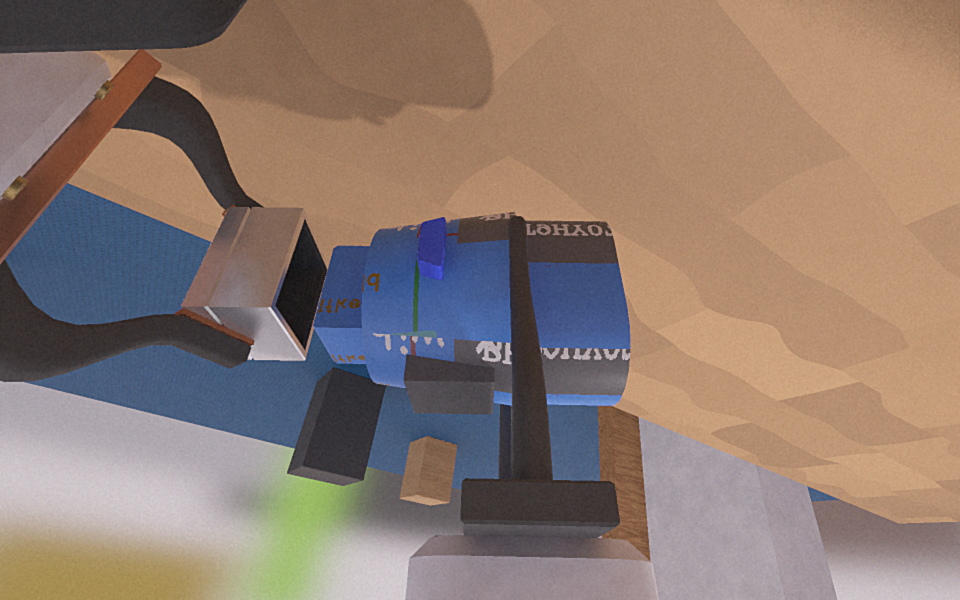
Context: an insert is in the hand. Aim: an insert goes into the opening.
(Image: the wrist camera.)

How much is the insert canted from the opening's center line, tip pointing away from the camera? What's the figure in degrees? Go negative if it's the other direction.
0
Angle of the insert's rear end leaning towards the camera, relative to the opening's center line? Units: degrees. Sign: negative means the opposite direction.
0
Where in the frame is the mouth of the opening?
[305, 285]
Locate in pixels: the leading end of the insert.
[333, 304]
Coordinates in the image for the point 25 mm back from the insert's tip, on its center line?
[415, 305]
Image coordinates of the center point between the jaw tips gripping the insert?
[510, 284]
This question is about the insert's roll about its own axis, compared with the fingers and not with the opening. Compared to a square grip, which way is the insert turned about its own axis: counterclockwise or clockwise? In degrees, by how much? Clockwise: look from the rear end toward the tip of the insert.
0°
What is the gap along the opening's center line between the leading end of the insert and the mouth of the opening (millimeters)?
9.3 mm
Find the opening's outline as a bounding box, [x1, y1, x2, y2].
[277, 222, 326, 346]
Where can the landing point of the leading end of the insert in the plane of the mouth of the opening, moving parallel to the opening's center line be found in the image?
[302, 304]
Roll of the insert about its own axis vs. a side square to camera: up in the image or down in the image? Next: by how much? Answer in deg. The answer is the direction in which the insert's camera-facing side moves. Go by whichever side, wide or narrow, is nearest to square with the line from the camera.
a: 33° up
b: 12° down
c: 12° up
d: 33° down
a
